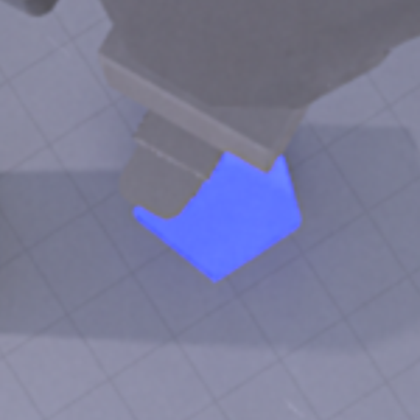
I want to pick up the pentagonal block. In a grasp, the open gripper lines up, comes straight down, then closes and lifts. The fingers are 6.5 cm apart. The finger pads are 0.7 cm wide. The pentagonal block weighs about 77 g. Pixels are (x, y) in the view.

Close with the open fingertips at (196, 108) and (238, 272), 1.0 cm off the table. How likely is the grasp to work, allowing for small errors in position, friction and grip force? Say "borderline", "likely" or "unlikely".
borderline
